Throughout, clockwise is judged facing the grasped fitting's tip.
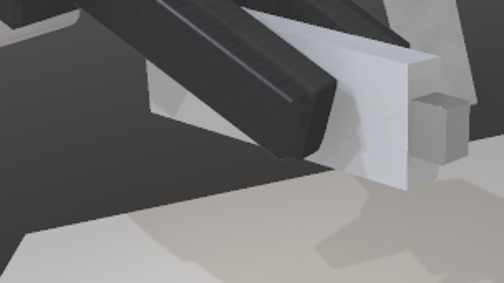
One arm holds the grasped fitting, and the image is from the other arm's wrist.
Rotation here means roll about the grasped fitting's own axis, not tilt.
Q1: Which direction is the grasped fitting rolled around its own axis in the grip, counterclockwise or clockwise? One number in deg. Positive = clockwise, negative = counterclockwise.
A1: 12
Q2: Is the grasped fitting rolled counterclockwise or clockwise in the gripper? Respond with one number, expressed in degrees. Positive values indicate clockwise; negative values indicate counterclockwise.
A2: 12
